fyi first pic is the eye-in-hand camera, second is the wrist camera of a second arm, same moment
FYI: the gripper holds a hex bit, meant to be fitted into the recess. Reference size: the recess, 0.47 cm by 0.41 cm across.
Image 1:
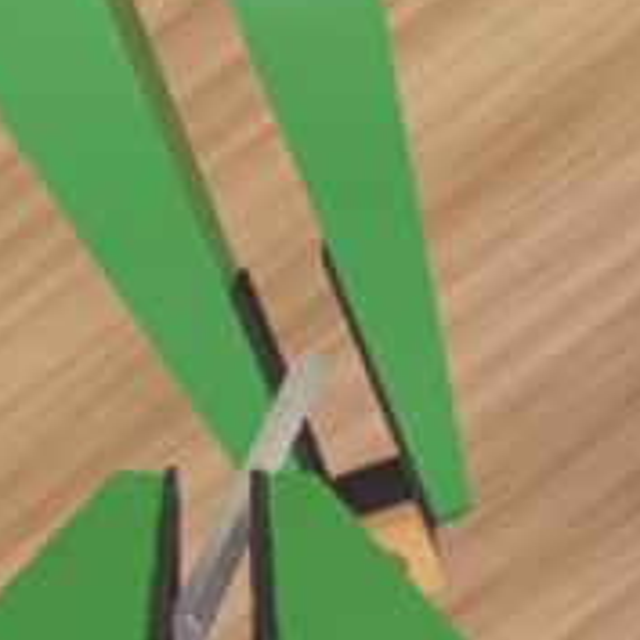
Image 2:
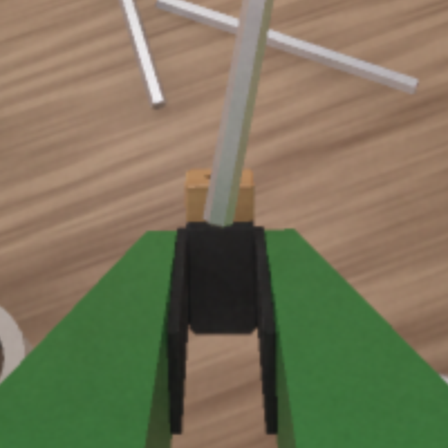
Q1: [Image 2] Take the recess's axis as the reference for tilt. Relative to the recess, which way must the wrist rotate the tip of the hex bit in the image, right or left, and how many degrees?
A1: Right, 12 degrees
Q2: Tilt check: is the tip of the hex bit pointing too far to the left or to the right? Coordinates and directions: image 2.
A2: left
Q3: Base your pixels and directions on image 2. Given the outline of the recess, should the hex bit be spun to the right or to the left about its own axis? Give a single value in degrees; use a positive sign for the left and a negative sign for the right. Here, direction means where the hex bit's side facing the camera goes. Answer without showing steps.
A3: -7
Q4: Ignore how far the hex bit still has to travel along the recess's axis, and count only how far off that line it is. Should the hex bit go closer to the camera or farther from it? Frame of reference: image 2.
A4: Farther
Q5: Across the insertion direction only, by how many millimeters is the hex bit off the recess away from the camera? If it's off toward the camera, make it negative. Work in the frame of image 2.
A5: -27 mm
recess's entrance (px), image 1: (391, 569)
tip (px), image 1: (309, 366)
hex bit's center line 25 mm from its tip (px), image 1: (267, 457)
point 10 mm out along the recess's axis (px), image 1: (395, 606)
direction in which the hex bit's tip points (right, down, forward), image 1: [0.29, -0.24, 0.93]
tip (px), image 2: (217, 222)
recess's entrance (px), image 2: (219, 176)
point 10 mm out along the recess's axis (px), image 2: (217, 112)
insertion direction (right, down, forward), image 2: [0.03, 0.99, 0.11]
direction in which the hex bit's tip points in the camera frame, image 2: [-0.17, 0.98, 0.11]
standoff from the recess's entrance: 1 mm
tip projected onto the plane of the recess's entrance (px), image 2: (217, 229)
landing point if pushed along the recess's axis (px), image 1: (309, 364)
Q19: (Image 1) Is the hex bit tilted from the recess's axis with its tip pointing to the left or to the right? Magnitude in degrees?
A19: right, 11 deg
